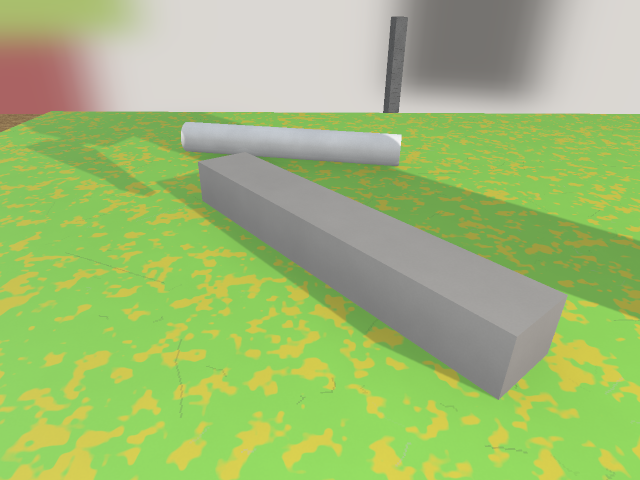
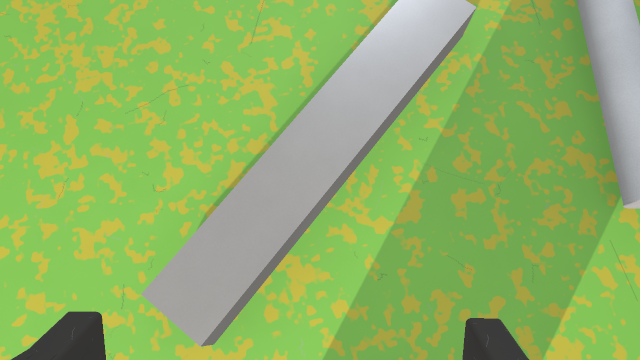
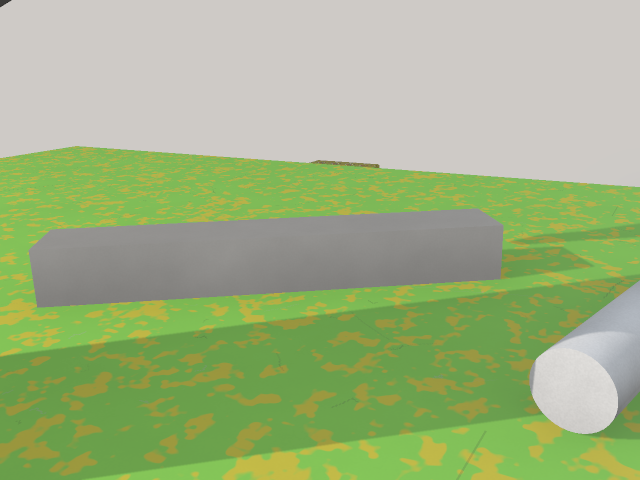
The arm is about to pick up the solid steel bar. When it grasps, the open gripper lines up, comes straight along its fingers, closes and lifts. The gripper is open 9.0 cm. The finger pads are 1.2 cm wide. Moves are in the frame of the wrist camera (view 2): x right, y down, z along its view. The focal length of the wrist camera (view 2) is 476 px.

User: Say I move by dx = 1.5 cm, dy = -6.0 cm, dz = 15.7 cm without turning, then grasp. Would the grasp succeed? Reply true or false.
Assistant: false
